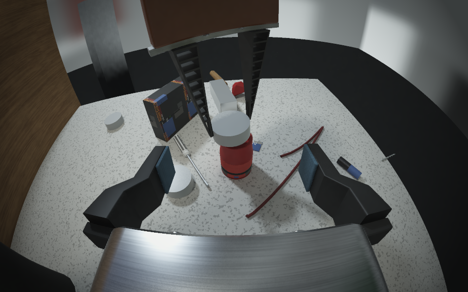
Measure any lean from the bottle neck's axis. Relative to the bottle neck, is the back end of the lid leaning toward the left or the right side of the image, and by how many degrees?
Toward the left side, 4 degrees

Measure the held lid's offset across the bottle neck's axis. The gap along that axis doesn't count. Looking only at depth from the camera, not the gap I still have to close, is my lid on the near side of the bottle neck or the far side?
It's on the near side.

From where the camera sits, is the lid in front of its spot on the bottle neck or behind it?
in front

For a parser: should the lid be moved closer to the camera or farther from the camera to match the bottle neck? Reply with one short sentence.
It should be moved farther from the camera.

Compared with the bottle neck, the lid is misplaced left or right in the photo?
Left

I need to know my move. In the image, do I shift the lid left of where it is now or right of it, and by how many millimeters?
Right of it, 6.3 mm
